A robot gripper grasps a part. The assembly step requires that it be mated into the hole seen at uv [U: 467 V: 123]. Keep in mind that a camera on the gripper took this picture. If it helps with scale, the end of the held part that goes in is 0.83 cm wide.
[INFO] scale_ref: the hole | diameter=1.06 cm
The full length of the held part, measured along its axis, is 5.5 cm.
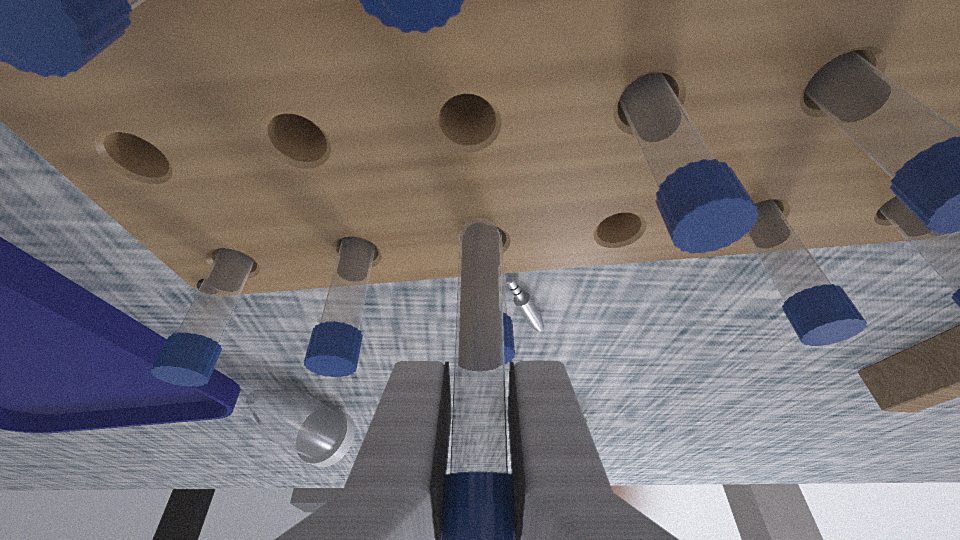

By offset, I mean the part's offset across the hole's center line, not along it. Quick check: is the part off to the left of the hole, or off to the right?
It's off to the right.
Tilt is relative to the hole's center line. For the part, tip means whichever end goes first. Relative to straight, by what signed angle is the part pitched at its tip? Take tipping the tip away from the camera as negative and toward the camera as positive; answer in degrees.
+5°
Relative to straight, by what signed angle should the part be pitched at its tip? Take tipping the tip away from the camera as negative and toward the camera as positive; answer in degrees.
-5°
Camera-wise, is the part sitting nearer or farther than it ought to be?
farther
